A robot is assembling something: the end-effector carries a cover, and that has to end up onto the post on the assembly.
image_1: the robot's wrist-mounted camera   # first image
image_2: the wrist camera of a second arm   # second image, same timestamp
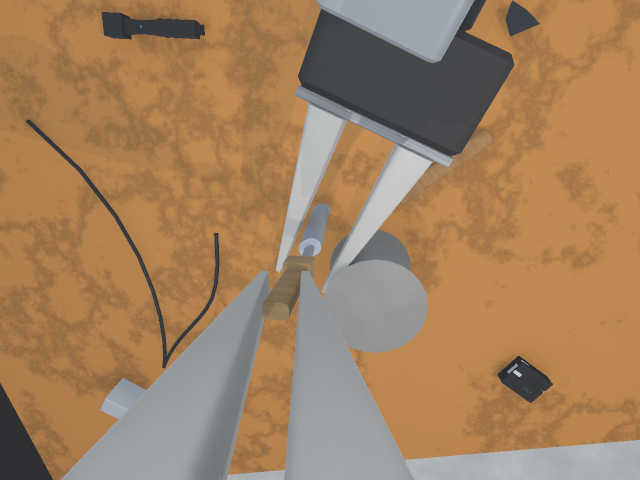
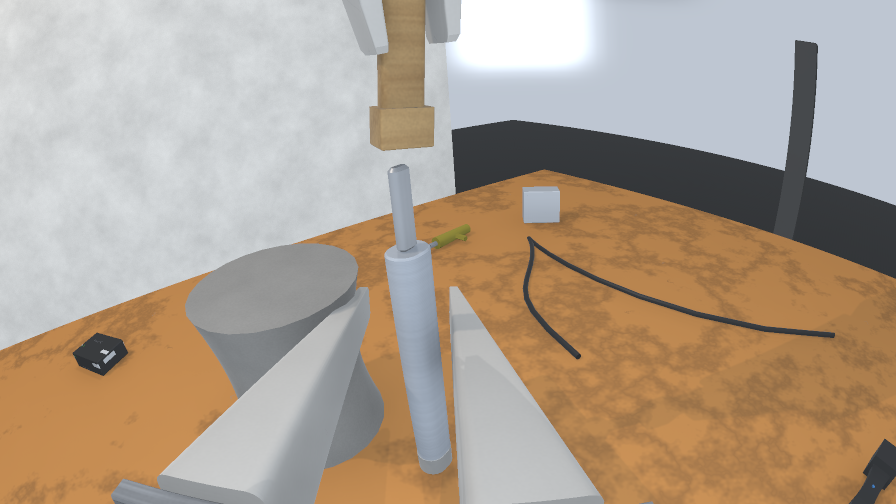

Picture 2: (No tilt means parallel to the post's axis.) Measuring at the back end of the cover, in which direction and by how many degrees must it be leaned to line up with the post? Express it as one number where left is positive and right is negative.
+5°

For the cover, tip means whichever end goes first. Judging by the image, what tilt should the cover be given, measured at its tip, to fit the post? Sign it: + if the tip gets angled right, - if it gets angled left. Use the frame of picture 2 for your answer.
5°

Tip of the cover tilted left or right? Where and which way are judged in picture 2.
Left

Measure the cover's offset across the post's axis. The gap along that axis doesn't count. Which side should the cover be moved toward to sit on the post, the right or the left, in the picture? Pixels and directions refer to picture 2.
left

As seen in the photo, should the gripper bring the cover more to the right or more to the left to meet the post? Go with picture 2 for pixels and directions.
It should bring it more to the left.
